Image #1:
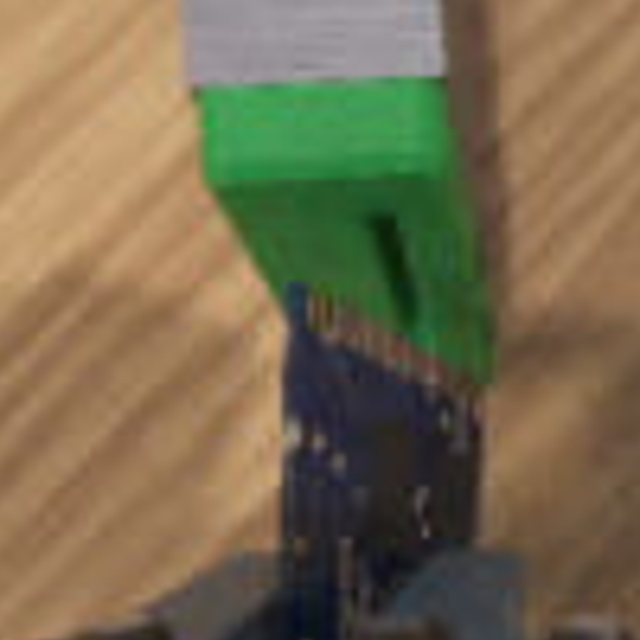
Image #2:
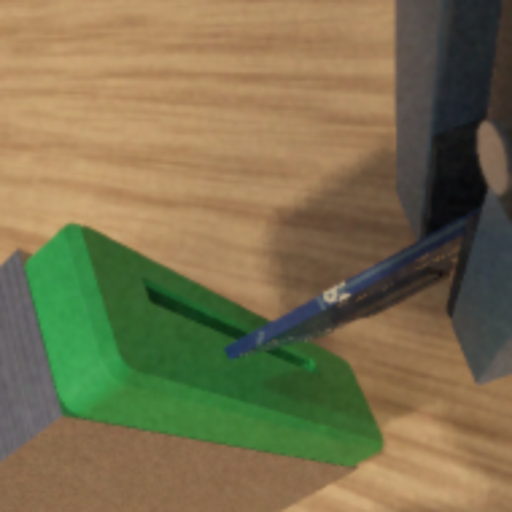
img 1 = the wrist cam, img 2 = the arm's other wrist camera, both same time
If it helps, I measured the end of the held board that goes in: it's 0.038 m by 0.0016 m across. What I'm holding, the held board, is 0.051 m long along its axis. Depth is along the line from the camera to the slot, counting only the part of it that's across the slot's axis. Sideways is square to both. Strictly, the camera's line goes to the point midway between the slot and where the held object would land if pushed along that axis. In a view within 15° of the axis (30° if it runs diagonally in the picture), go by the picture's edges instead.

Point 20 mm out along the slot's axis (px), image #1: (419, 482)
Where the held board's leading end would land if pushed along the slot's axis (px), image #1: (393, 308)

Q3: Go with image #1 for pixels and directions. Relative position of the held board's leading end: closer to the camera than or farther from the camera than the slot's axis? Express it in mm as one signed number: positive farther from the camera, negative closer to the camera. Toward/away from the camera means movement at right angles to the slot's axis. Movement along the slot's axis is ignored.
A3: 4.4
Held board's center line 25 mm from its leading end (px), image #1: (391, 571)
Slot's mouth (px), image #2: (247, 335)
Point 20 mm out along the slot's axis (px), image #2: (362, 254)
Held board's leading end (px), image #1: (396, 337)

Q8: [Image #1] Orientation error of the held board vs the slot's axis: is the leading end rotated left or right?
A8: Right

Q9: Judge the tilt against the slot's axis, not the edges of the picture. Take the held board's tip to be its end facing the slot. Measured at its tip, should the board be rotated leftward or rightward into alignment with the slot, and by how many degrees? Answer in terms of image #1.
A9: Leftward, 5°

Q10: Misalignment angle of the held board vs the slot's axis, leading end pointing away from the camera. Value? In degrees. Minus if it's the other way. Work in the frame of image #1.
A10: -2
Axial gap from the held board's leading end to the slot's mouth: 3.2 mm
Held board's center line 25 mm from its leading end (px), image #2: (441, 257)

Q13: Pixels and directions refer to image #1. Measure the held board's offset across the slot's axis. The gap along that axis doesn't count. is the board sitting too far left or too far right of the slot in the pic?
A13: too far left

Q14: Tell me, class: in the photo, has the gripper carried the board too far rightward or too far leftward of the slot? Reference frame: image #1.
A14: It has carried it too far leftward.
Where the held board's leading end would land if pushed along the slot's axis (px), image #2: (267, 352)

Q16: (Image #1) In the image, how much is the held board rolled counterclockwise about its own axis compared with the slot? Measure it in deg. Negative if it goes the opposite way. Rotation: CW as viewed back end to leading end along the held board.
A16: 23
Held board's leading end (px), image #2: (284, 341)

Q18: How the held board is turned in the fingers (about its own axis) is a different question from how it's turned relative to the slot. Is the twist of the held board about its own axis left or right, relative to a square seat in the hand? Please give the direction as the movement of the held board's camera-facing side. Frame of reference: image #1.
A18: Left
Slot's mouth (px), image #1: (404, 292)

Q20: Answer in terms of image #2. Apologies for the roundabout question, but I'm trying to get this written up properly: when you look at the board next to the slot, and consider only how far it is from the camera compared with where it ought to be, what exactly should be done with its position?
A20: Move it closer to the camera

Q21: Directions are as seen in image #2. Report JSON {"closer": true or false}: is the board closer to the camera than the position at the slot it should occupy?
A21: {"closer": false}

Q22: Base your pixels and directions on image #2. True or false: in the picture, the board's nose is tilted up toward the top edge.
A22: True
